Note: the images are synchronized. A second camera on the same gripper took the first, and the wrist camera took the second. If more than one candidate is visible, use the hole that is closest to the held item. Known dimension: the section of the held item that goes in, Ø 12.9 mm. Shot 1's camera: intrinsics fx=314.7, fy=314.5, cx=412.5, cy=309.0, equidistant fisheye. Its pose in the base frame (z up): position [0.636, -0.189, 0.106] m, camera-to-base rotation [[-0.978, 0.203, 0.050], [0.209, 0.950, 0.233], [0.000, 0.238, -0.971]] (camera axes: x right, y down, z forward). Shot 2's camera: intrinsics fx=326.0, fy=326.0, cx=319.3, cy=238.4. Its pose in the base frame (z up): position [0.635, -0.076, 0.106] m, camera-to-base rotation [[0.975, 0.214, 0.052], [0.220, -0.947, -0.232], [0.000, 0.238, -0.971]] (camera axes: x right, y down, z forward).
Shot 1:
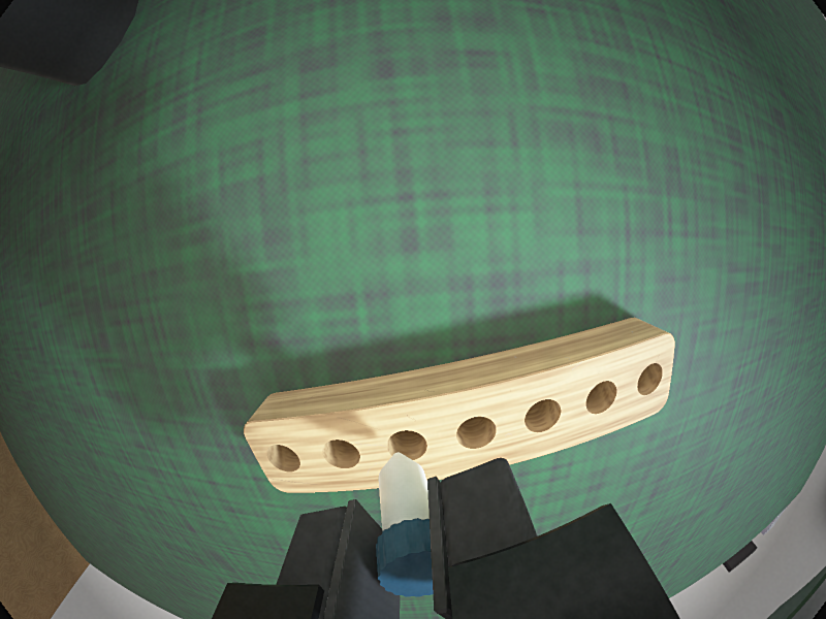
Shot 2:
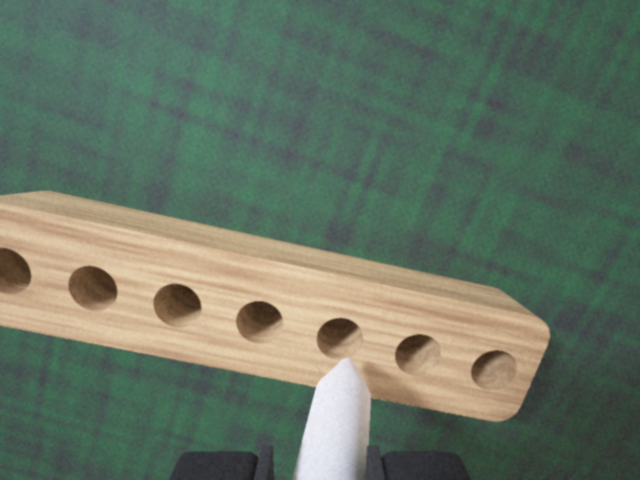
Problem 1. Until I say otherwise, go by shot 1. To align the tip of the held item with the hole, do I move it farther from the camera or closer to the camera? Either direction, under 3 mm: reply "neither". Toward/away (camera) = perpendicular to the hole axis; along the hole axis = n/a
neither

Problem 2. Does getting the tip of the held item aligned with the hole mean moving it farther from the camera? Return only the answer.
yes

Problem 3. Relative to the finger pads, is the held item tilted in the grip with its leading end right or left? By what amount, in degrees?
left, 11°

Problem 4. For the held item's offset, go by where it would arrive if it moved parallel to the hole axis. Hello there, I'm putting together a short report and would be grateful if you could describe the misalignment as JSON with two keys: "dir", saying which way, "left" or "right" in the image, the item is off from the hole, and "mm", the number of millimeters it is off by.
{"dir": "left", "mm": 2.8}

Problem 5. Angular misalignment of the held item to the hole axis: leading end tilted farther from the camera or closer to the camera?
farther

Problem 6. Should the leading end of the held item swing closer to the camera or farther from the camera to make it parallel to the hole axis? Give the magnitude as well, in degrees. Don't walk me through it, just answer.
closer, 9°

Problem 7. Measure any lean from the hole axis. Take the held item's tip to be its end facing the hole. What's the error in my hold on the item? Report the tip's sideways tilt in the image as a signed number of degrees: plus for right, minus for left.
-7°

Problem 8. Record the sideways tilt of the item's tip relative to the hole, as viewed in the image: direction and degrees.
Left, 7°
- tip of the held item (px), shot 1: (397, 456)
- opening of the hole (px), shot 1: (407, 446)
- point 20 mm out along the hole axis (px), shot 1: (405, 488)
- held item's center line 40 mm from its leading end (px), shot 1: (416, 552)
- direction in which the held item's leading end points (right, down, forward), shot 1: [-0.13, -0.09, 0.99]
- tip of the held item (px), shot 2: (347, 362)
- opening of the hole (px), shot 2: (339, 339)
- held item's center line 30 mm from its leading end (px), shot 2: (330, 473)
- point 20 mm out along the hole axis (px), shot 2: (345, 386)
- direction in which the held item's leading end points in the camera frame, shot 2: [0.18, -0.31, 0.93]
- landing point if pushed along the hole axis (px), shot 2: (345, 347)
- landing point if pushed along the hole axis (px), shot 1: (398, 442)
